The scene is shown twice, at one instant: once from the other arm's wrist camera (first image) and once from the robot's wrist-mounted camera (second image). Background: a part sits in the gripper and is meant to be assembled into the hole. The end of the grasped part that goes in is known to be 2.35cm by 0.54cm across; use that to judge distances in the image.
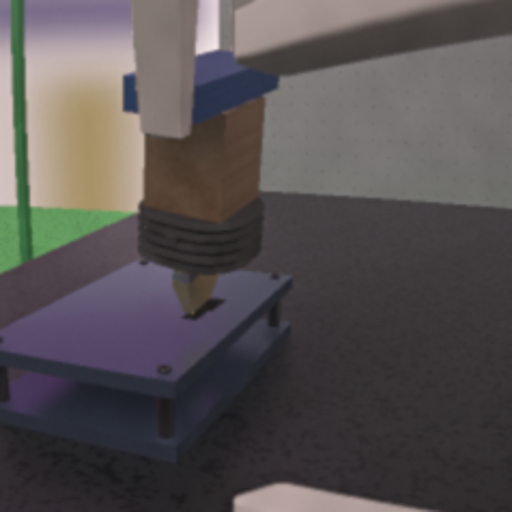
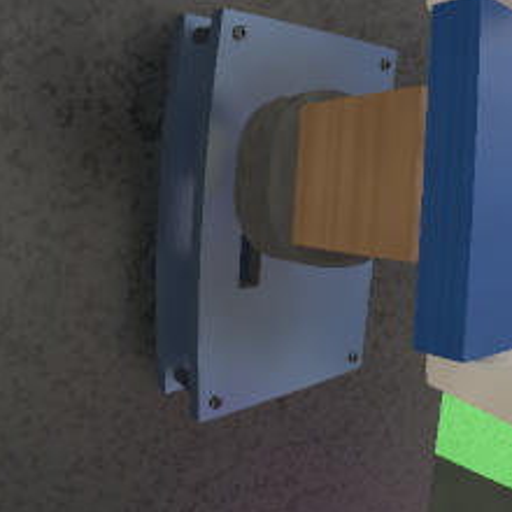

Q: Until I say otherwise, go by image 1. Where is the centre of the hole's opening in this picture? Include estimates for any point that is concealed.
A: (204, 308)

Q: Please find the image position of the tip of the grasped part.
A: (197, 303)

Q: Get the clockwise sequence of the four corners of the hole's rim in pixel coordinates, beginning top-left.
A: (179, 318), (208, 297), (227, 299), (200, 321)

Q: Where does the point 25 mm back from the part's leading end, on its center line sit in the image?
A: (201, 230)

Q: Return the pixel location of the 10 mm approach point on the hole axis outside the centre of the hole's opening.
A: (204, 280)

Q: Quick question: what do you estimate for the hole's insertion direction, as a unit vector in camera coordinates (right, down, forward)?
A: [0.00, 0.96, 0.27]

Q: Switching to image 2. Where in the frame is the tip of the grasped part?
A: (258, 179)

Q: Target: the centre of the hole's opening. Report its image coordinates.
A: (251, 243)

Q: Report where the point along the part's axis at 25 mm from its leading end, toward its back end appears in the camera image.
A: (318, 179)

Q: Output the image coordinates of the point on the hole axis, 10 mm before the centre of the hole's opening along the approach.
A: (274, 252)

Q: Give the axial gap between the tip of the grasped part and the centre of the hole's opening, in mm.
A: 8.0

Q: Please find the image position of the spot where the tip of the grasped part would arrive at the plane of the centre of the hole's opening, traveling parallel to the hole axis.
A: (240, 174)

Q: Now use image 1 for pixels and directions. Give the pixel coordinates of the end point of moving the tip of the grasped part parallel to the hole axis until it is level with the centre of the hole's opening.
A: (197, 327)

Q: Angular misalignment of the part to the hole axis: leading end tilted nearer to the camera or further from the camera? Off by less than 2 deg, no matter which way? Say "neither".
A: Further

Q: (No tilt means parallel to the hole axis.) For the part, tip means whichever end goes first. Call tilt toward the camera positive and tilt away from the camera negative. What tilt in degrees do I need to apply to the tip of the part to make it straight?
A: +11°

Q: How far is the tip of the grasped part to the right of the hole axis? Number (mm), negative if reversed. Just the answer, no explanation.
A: -2.3

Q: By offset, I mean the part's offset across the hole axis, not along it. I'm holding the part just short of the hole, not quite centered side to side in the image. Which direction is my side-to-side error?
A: Leftward.

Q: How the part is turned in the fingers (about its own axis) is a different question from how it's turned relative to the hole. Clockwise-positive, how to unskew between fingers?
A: -5°

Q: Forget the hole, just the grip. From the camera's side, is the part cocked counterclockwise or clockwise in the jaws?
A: clockwise

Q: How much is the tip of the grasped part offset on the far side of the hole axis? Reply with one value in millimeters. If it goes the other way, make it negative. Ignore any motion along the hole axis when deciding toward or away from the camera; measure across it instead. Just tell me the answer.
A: -19.5

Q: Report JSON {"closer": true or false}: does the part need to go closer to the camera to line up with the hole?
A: {"closer": false}

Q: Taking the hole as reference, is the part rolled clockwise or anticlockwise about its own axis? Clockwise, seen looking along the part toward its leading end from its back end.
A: Clockwise

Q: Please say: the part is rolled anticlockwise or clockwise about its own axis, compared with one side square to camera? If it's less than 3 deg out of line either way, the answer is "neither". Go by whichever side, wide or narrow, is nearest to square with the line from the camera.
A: Clockwise
